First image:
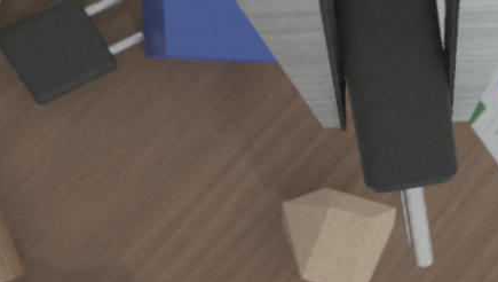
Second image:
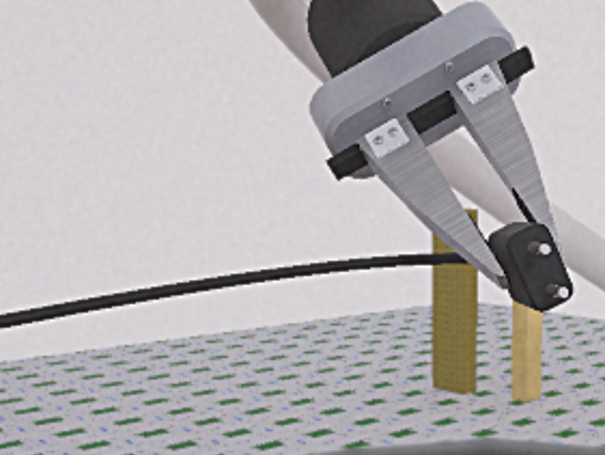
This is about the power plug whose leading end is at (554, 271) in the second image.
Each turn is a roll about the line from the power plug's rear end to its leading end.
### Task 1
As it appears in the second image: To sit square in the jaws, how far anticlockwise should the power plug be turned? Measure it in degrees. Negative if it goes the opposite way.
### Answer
4.6
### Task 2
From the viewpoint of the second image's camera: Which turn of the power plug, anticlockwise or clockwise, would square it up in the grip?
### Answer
anticlockwise
